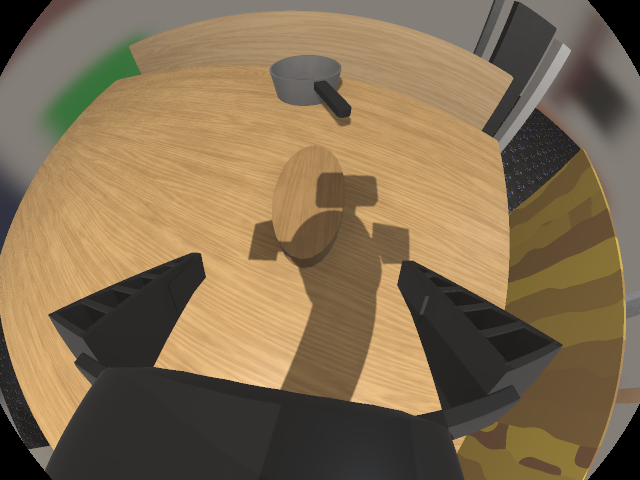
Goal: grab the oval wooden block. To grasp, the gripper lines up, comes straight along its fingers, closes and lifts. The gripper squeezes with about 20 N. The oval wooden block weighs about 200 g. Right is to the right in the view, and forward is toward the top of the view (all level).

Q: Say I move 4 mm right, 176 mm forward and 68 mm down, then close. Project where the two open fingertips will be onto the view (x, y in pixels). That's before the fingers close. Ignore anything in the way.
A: [268, 137] and [357, 138]

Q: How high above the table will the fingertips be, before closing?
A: 63 mm

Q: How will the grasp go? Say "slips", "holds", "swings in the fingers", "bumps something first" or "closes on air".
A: closes on air
